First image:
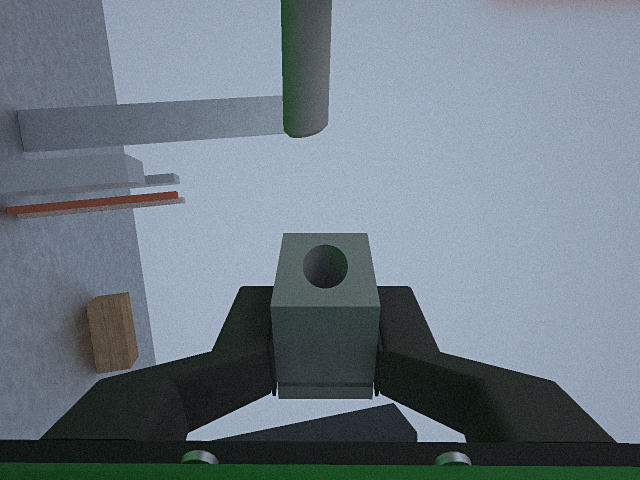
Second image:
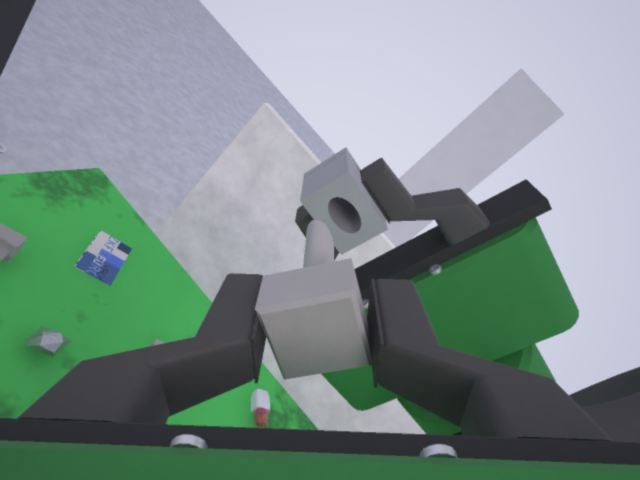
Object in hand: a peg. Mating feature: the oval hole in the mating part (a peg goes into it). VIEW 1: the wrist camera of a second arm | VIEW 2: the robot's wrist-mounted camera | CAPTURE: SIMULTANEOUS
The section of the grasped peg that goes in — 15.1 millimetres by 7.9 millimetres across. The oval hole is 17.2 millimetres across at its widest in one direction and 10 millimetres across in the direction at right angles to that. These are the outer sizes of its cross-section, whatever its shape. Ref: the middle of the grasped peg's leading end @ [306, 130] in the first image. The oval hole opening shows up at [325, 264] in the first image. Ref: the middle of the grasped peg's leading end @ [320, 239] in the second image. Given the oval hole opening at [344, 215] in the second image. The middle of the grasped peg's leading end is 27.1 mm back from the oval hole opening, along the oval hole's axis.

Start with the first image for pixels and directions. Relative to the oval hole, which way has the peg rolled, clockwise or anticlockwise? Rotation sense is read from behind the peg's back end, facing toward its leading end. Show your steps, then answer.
Across its leading end, its midline runs from [293, 129] to [319, 132]
Matched to the oval hole, that would run from [292, 130] to [320, 130]
So it's rolled about 20° clockwise
Final answer: clockwise

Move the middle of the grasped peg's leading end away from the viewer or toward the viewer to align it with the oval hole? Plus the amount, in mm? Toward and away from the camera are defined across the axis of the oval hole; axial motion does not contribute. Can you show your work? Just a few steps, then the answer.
The first image: leading end at [306, 130], oval hole at [325, 264]
The second image: leading end at [320, 239], oval hole at [344, 215]
Let g be the gap along the axis, d the offset away from the first image's camera, and s the offset to the right in the first image
s ≈ -3.7 mm
In the first image it looks 27.9 mm out along the axis: 0.83 g + 0.56 d + 0.01 s = 27.9
In the second image it looks 6.9 mm out along the axis: 0.47 g - 0.76 d - 0.45 s = 6.9
Solving: g = 27.0 mm, d = 9.8 mm
Final answer: 9.8 mm toward

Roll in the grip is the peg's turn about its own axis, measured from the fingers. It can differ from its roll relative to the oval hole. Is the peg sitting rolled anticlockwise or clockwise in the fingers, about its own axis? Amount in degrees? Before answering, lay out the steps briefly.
Across its leading end, its midline runs from [293, 129] to [319, 132]
Square in the fingers, that would run from [295, 128] to [317, 132]
So it's rolled about 16° anticlockwise
Final answer: 16° anticlockwise
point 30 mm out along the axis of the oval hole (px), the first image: [325, 129]
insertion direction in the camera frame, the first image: [0.01, 0.86, 0.51]
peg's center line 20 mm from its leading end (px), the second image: [318, 275]
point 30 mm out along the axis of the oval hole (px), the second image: [347, 260]
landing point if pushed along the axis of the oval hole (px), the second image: [321, 201]
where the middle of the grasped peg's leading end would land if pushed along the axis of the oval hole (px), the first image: [309, 242]

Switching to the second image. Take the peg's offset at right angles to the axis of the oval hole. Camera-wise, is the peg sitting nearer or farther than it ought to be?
nearer

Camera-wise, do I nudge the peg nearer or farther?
farther
